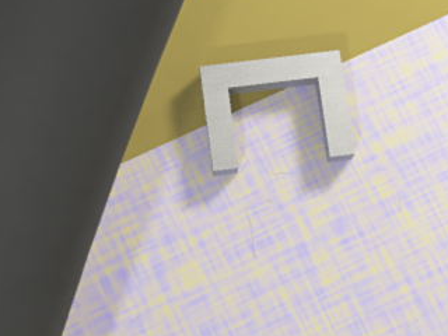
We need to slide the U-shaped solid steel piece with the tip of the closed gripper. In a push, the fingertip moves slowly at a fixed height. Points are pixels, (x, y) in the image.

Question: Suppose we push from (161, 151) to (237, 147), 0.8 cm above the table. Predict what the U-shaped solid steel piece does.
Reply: It slides, and turns counterclockwise by about 15° (seen from above).
